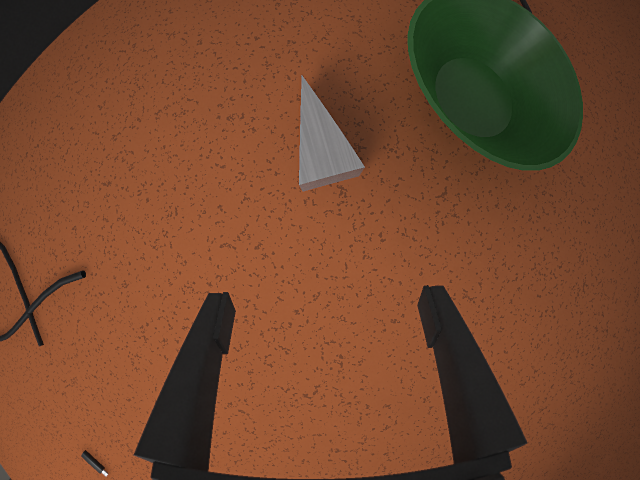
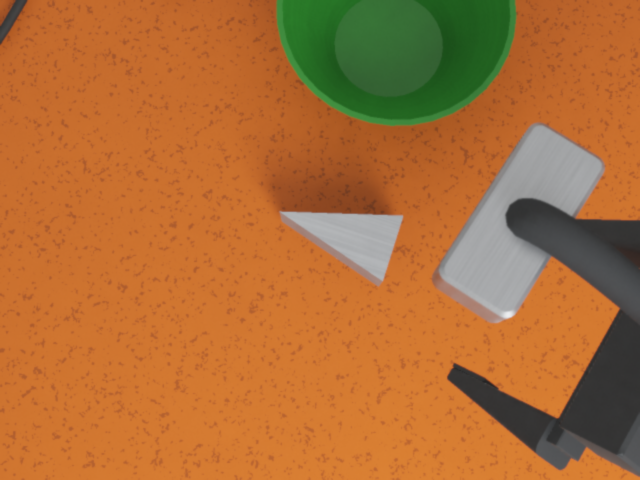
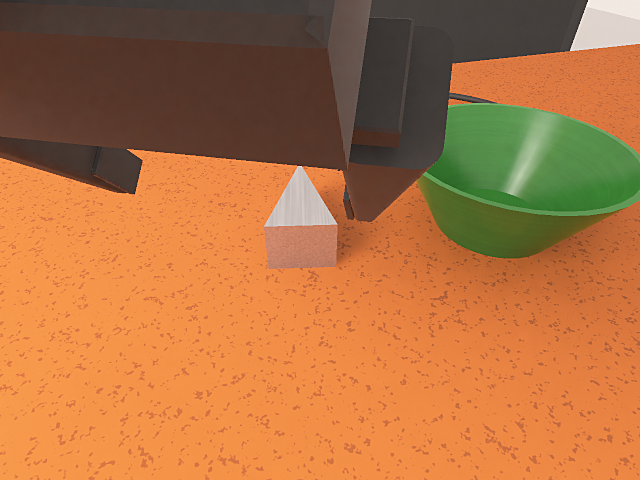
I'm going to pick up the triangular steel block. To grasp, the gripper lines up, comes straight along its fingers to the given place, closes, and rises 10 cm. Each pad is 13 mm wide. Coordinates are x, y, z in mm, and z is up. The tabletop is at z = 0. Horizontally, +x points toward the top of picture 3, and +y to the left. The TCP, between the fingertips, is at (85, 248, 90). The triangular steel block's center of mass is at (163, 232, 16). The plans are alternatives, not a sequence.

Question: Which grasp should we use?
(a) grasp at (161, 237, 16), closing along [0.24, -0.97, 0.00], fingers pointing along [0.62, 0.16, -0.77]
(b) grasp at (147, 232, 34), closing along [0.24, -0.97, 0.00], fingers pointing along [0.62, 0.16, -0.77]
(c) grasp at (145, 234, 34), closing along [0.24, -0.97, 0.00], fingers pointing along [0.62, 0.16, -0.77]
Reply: (a)
